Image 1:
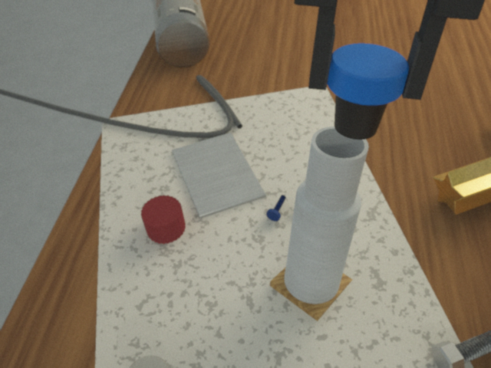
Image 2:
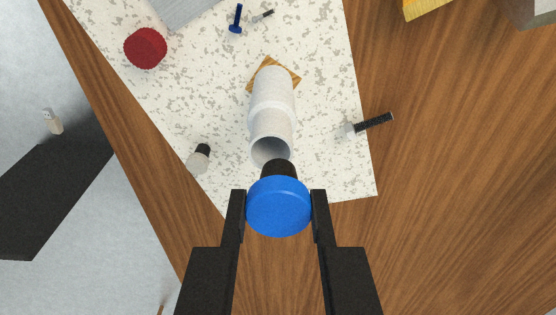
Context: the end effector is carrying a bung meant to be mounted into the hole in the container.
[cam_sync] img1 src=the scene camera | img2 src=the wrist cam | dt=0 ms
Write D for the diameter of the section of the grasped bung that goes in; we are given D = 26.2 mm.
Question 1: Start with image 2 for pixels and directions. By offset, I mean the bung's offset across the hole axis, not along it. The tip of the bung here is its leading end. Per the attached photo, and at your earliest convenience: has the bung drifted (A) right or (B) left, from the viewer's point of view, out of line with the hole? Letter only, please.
A
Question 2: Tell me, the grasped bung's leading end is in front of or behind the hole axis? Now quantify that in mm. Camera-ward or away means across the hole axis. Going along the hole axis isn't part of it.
4.6 mm behind
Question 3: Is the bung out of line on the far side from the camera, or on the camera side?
On the far side from the camera, 4.6 mm.
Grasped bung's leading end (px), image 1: (355, 127)
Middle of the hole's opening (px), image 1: (339, 142)
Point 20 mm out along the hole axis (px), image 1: (346, 112)
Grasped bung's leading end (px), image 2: (278, 172)
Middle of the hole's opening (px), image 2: (270, 153)
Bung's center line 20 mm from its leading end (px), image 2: (278, 193)
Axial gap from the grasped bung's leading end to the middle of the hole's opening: 14.6 mm
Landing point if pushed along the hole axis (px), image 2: (278, 158)
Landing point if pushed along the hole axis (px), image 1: (350, 149)
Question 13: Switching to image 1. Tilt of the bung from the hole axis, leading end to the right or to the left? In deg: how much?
0.6 degrees right
